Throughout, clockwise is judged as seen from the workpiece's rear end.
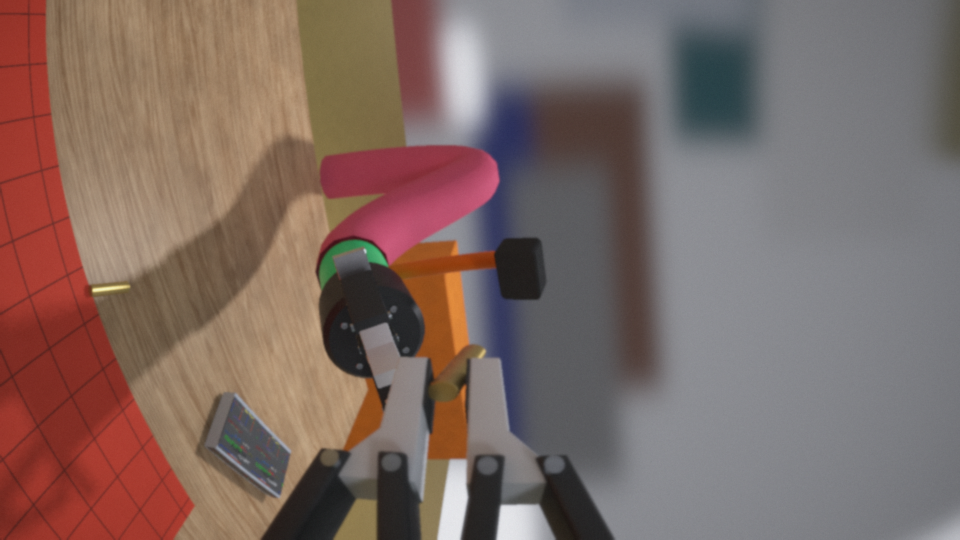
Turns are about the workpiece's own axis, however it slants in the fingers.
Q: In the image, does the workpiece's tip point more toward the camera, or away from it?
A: away
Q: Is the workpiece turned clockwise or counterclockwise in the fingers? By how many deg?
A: counterclockwise, 8 degrees
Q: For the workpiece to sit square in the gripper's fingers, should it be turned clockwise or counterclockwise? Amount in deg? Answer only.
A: clockwise, 8 degrees
